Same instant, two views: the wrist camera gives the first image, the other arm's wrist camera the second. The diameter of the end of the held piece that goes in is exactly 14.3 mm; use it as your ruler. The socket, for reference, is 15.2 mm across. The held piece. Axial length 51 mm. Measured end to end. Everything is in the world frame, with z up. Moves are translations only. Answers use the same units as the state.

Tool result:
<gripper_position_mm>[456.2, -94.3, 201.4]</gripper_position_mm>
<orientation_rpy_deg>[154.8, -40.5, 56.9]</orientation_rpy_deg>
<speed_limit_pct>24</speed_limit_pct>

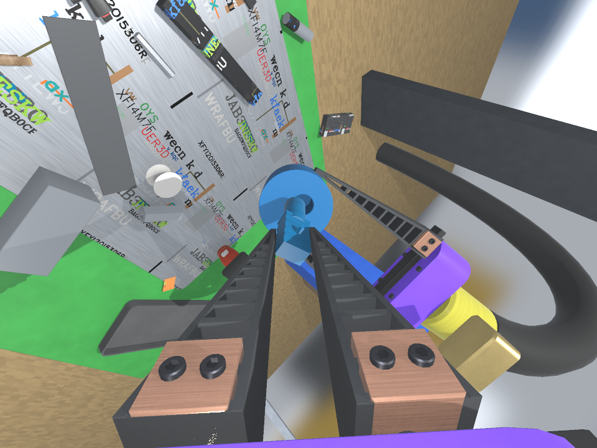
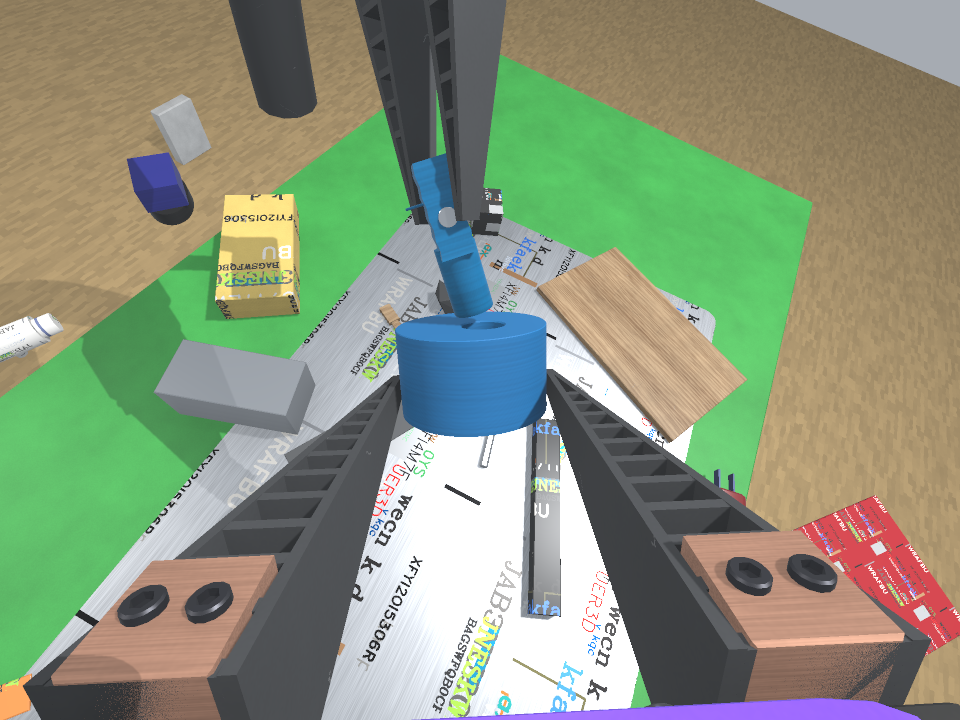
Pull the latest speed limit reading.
24%

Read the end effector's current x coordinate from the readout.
456.2
